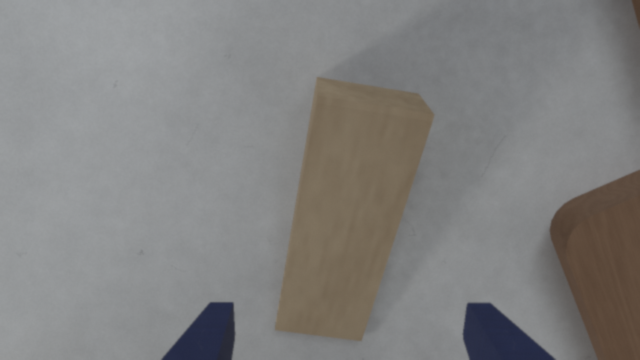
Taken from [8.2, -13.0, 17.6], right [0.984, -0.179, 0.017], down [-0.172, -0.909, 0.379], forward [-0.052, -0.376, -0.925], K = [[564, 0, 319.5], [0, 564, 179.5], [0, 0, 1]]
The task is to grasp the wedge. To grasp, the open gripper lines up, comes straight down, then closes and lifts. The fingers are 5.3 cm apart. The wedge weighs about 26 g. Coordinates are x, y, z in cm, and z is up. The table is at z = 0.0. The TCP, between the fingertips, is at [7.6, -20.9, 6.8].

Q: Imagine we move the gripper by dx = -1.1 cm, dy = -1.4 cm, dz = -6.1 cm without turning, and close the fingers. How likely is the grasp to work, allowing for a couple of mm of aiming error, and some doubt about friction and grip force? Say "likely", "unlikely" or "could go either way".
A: could go either way
